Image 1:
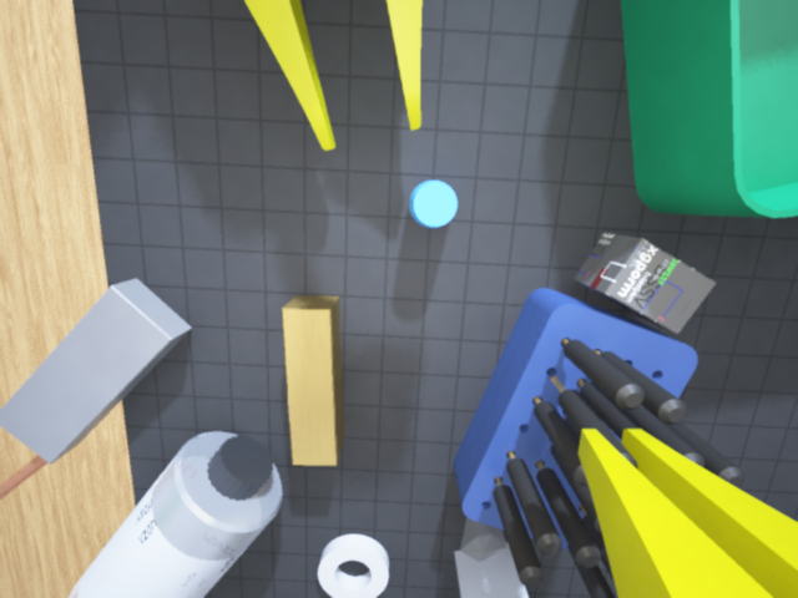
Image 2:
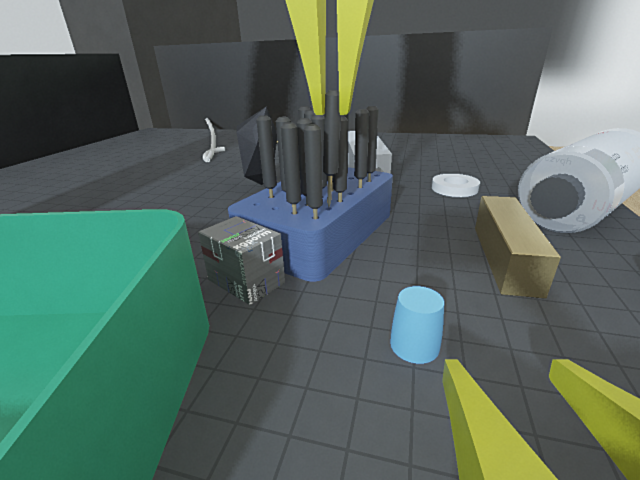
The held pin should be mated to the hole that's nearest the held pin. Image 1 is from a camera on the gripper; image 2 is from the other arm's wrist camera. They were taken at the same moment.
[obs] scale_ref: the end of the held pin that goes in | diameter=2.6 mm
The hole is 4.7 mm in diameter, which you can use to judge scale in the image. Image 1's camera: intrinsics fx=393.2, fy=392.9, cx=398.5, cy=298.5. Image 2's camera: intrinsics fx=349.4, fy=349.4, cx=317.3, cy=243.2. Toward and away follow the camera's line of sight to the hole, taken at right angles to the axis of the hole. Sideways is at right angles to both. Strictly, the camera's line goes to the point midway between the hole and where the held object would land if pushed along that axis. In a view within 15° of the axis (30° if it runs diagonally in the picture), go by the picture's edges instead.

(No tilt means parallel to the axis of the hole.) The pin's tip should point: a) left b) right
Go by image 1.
a
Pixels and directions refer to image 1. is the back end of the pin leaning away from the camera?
no
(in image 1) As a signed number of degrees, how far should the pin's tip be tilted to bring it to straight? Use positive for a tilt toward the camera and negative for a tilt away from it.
+3°
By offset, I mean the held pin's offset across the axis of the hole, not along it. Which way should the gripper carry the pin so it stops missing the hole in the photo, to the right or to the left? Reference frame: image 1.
It should carry it to the right.
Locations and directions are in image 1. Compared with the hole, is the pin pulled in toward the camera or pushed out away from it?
Pushed out
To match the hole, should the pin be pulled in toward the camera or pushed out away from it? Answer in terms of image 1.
Pulled in
